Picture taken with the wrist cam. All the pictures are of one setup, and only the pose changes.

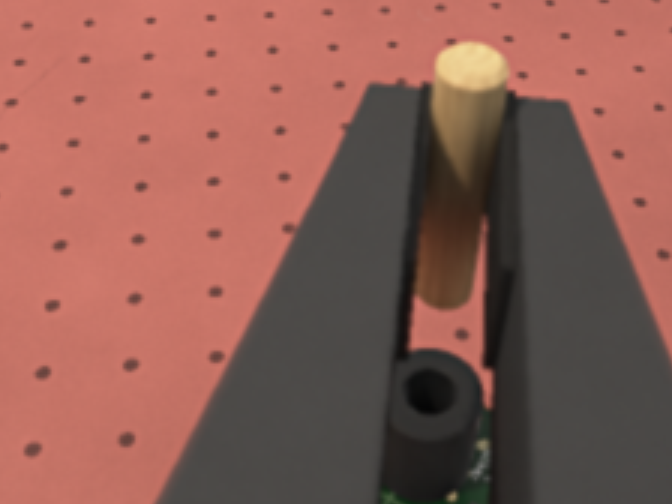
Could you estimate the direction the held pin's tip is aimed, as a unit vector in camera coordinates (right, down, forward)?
[-0.05, 0.72, 0.70]

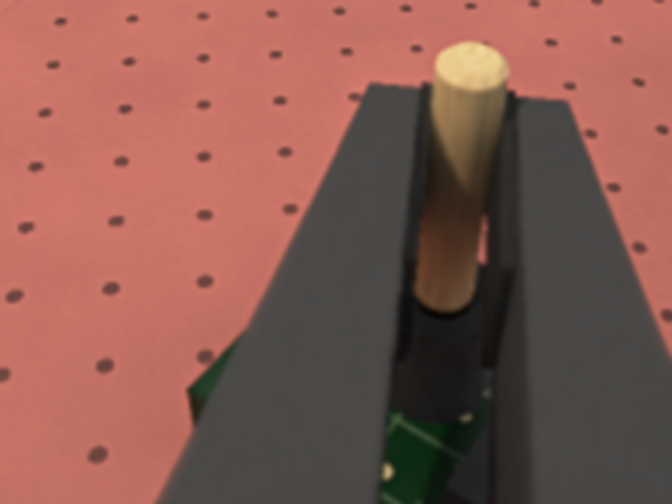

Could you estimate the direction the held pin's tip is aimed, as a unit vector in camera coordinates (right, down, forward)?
[-0.05, 0.72, 0.70]

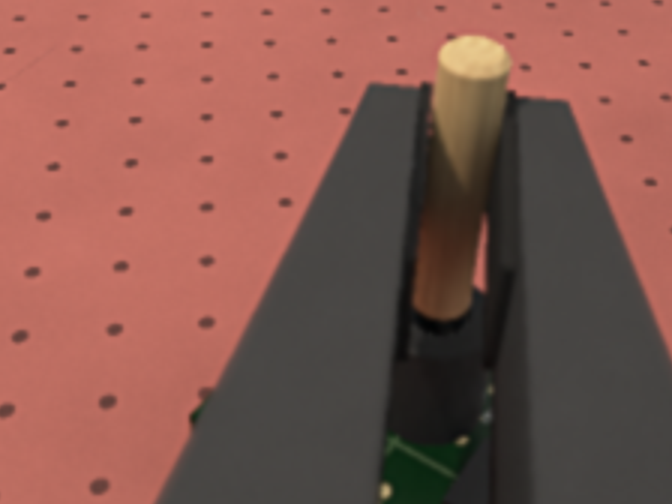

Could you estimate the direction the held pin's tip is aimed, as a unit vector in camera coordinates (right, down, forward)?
[-0.07, 0.77, 0.63]

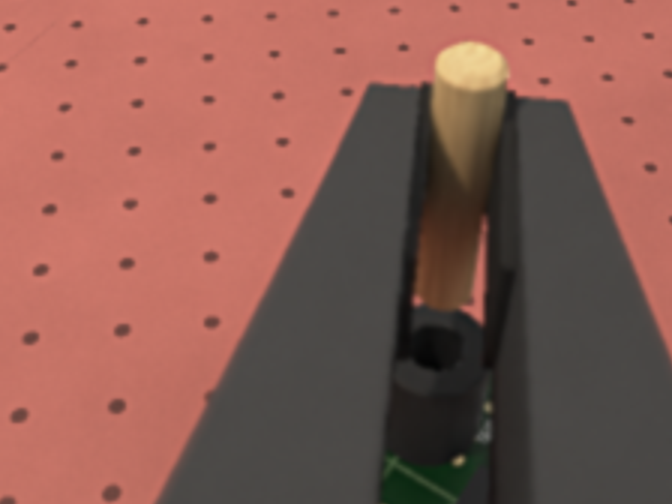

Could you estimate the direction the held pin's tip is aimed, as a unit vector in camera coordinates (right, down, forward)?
[-0.05, 0.72, 0.70]

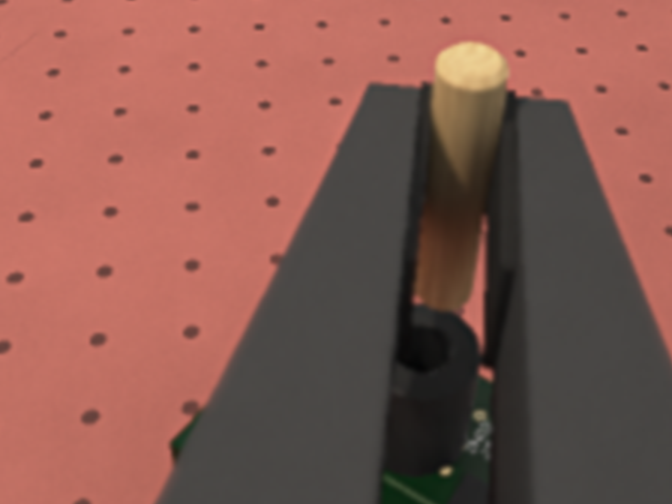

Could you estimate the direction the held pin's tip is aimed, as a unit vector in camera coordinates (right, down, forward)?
[-0.05, 0.72, 0.70]

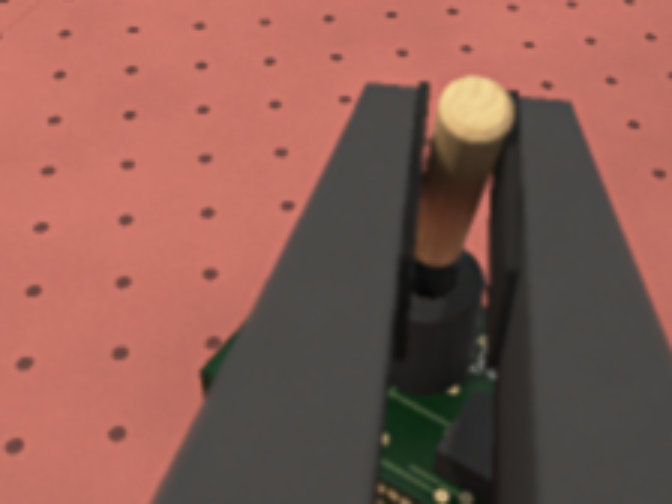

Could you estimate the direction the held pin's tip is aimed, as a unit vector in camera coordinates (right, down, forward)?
[-0.08, 0.43, 0.90]

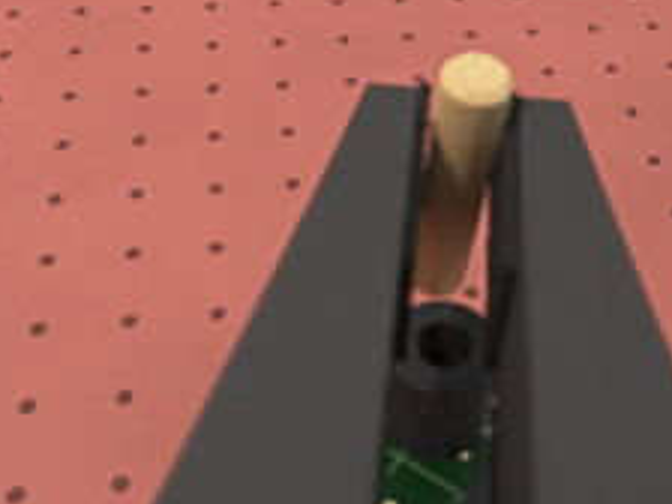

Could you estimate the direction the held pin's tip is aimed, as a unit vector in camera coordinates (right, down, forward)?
[-0.09, 0.63, 0.77]

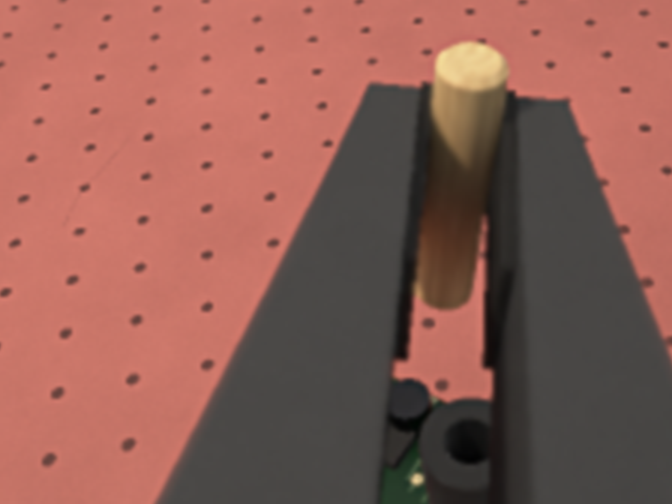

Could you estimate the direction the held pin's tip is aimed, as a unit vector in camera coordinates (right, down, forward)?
[-0.05, 0.72, 0.70]
